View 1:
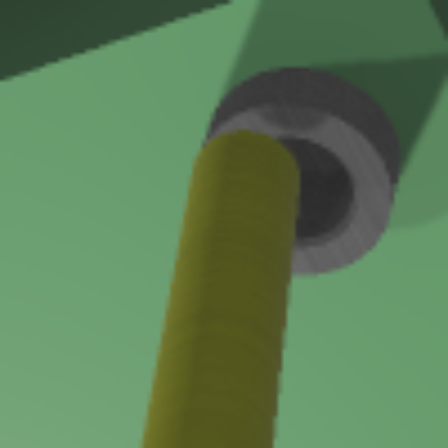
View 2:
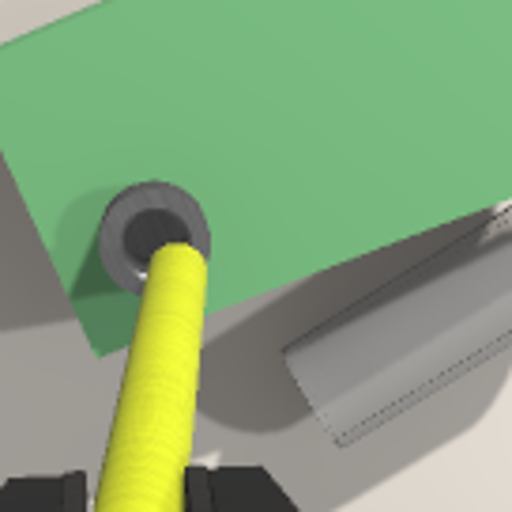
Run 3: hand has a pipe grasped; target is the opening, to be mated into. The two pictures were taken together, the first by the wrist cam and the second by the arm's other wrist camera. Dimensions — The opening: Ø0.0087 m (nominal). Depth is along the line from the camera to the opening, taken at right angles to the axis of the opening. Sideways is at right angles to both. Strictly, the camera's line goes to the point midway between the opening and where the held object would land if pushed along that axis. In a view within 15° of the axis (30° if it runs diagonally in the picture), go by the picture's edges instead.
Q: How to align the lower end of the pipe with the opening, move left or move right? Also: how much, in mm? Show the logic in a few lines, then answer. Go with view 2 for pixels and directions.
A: Tip at (177, 272), opening at (155, 244)
Gap along the axis ≈ 3.2 mm
Pushed straight in, it lands at (176, 266)
Its miss has a component of 21.3 px right
Scale that way ≈ 7.73 px/mm
Offset = 21.3 / 7.73 = 2.8 mm
=> 2.8 mm left
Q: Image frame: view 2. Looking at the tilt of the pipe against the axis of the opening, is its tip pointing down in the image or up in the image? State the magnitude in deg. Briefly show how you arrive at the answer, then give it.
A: Tip at (177, 272)
50 mm back along its center line: (150, 442)
If it were straight, that would be at (206, 414)
The difference has a component of 30.1 px down in the image
At about 10.35 px/mm, that's 30.1 / 10.35 = 2.9 mm
Its back end leans asin(2.9 / 50) = 3° that way, so its tip points up in the image
=> 3 degrees up
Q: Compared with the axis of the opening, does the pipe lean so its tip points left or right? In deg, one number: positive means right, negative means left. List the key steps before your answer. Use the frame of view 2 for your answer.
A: Tip at (177, 272)
50 mm back along its center line: (150, 442)
If it were straight, that would be at (206, 414)
The difference has a component of 55.2 px left
At about 11.04 px/mm, that's 55.2 / 11.04 = 5.0 mm
Its back end leans asin(5.0 / 50) = 6° that way, so its tip points right
=> 6
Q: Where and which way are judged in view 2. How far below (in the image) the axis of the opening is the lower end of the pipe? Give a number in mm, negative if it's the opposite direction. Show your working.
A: Tip at (177, 272), opening at (155, 244)
Gap along the axis ≈ 3.2 mm
Pushed straight in, it lands at (176, 266)
Its miss has a component of 21.5 px down in the image
Scale that way ≈ 7.51 px/mm
Offset = 21.5 / 7.51 = 2.9 mm
=> 2.9
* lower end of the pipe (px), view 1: (246, 178)
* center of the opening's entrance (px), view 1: (293, 192)
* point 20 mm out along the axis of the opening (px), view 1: (248, 346)
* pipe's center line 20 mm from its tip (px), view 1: (225, 321)
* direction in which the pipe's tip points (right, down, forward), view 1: [-0.10, -0.54, 0.84]
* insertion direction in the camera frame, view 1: [0.00, -0.59, 0.81]
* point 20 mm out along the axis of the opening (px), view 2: (161, 284)
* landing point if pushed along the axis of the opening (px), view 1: (253, 156)
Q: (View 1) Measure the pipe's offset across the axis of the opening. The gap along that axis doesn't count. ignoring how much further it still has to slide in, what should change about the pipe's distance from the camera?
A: make it farther
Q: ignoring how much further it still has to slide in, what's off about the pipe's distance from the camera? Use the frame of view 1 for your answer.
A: it's too close
